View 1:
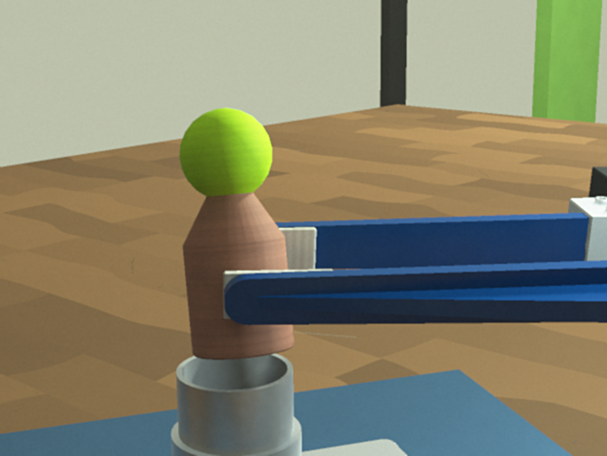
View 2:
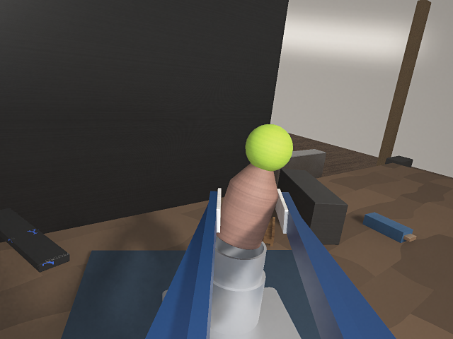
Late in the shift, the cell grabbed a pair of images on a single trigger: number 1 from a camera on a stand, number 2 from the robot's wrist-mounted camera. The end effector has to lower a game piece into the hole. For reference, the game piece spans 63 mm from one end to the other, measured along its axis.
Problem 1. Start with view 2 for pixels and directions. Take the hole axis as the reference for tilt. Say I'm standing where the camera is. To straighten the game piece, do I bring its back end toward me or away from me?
Toward
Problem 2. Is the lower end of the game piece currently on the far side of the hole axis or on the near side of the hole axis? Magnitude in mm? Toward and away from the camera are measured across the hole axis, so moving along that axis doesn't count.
Near side, 3 mm
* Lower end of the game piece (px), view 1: (243, 350)
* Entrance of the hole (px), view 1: (234, 369)
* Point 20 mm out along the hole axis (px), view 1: (232, 296)
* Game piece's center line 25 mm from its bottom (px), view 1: (235, 255)
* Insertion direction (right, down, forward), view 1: [0.01, 0.97, 0.24]
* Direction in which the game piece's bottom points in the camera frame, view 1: [0.09, 1.00, 0.05]
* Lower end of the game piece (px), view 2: (236, 236)
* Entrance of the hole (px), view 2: (238, 244)
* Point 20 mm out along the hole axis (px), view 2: (243, 211)
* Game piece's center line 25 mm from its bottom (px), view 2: (252, 194)
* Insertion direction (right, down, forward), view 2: [-0.11, 0.95, 0.28]
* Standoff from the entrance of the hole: 6 mm
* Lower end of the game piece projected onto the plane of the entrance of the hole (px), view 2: (235, 246)
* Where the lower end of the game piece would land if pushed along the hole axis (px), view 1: (244, 371)
